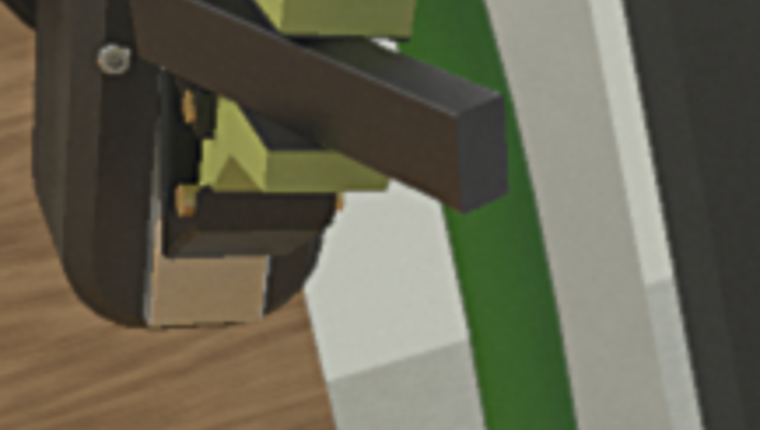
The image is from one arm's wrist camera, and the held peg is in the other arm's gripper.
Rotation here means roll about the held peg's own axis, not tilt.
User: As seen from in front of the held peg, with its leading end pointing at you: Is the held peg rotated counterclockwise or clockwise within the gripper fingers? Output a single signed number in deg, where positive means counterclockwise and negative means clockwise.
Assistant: 12
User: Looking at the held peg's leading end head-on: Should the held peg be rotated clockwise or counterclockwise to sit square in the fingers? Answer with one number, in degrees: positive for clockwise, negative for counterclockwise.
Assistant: 12
